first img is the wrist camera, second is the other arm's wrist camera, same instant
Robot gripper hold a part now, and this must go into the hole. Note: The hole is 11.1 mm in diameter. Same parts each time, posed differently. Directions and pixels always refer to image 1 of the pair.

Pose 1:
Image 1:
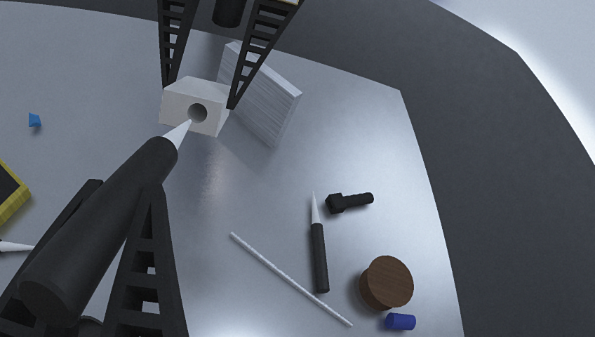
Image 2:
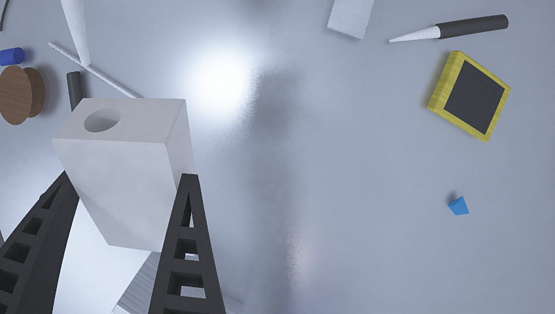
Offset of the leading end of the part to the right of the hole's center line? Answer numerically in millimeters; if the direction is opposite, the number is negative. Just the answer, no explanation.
0.0

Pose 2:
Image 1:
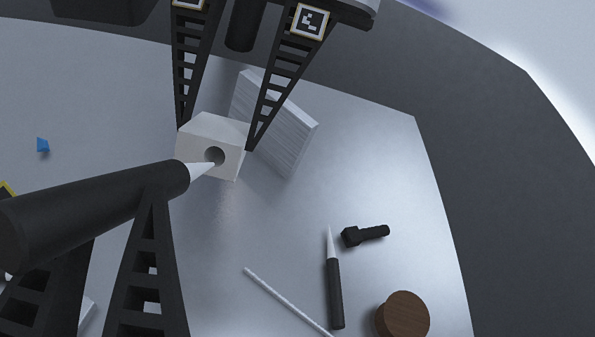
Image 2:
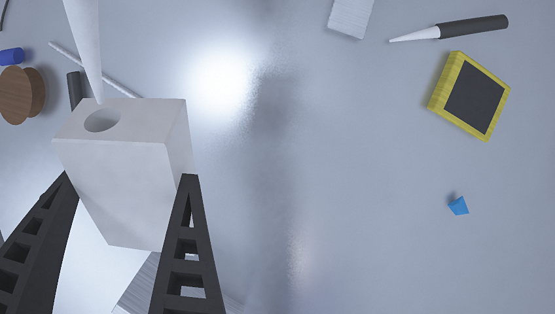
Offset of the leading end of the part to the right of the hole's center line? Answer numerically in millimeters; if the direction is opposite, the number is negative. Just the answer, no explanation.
-0.2

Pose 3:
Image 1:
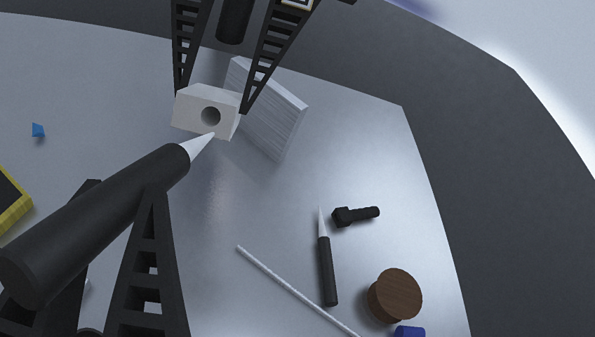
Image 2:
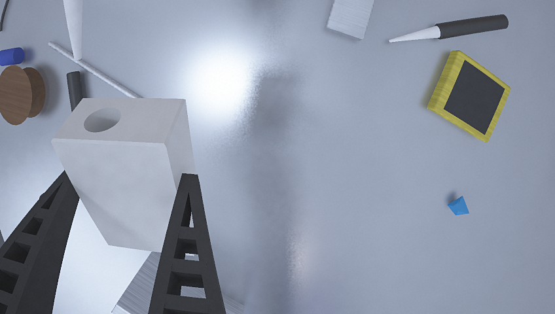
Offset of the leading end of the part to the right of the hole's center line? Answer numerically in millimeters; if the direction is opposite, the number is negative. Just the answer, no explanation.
3.9
